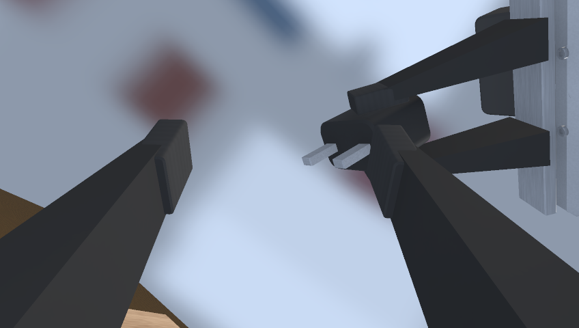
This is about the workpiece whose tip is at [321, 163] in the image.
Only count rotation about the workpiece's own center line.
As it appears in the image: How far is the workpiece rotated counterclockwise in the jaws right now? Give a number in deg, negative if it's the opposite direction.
5
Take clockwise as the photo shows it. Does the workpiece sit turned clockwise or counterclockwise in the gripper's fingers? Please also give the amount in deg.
Counterclockwise, 5 degrees
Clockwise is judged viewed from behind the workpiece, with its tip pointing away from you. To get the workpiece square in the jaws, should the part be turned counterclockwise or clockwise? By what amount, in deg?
Counterclockwise, 5 degrees
